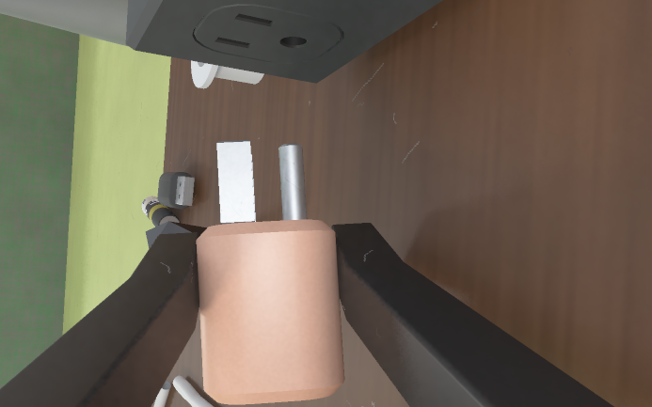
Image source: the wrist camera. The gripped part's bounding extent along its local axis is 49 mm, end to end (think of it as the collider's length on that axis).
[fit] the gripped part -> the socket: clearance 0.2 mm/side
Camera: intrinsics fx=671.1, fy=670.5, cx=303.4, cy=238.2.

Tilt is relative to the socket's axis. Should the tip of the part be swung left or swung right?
It should be swung right.
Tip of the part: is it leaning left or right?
Left.
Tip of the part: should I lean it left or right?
Right.
